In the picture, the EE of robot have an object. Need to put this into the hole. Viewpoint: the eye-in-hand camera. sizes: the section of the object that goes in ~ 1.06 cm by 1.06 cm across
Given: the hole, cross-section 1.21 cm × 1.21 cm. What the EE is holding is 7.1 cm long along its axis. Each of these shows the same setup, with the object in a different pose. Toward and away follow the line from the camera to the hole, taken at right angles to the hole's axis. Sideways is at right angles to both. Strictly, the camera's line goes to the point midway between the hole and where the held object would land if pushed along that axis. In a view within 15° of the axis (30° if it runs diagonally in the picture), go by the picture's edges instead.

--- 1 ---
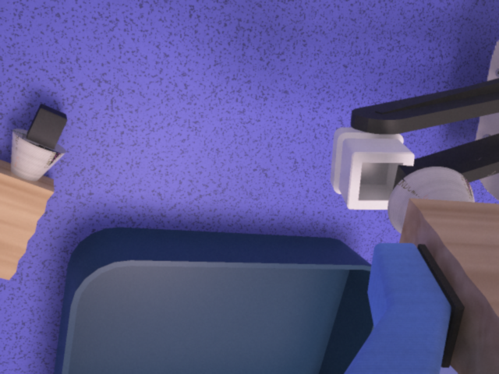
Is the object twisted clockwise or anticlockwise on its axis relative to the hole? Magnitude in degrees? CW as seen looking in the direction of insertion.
3.4° clockwise

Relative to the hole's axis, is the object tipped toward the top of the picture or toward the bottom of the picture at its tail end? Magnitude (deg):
1.7° down
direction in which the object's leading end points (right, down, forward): [-0.02, -0.40, 0.92]
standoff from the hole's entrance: 11.3 mm

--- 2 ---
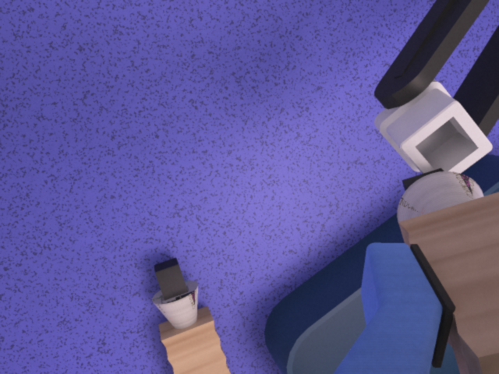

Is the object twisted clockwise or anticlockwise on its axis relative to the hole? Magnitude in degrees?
22.9° clockwise

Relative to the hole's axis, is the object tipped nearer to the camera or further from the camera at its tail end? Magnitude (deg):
5.9° nearer
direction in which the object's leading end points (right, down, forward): [0.06, -0.35, 0.93]
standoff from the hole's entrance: 1.4 mm
